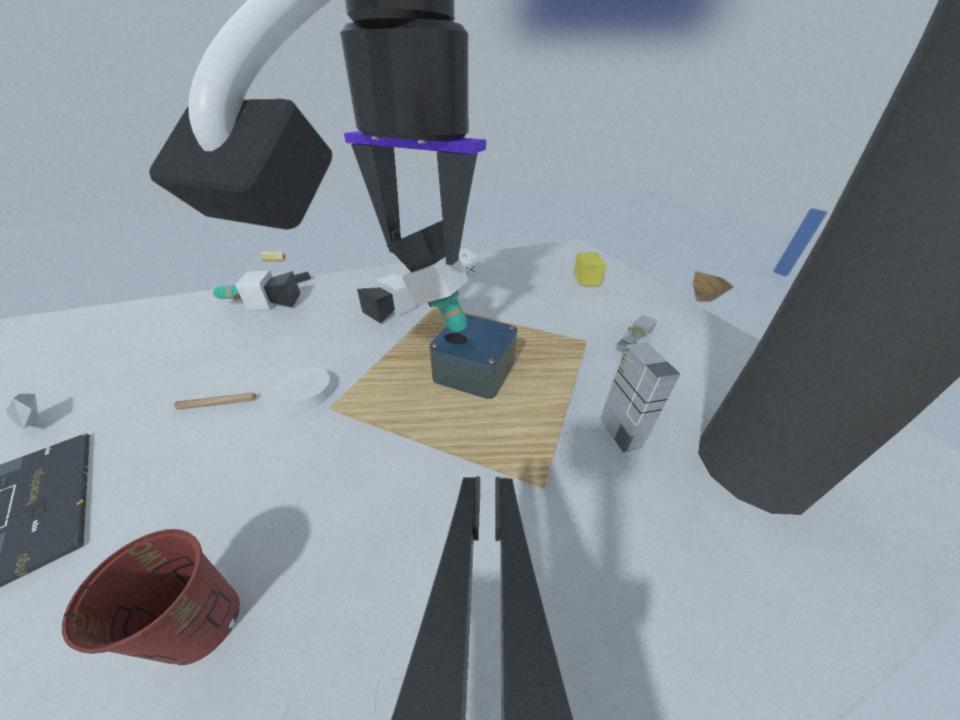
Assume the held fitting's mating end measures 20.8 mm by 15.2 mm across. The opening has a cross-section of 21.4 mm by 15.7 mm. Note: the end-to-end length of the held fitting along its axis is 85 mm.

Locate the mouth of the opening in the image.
(455, 338)

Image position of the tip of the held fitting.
(459, 328)

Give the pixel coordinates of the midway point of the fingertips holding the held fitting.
(423, 257)

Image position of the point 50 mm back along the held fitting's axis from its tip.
(434, 275)

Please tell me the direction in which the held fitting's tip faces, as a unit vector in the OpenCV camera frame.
[0.38, 0.83, 0.40]

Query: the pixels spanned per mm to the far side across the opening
0.7

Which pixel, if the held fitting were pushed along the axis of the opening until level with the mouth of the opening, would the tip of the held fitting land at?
(459, 334)

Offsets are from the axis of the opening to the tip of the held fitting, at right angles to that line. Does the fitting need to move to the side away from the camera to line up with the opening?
No

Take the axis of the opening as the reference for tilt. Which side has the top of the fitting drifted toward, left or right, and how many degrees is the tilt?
Left, 22.4°

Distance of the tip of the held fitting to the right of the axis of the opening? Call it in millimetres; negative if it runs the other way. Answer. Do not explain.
+3.1

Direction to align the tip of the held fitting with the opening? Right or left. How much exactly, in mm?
left, 3.1 mm

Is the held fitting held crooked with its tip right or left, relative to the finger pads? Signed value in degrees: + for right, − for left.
+26.6

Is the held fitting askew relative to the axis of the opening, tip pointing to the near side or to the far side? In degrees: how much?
near side, 14.9 degrees

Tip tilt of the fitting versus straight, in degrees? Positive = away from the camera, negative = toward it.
-14.9°
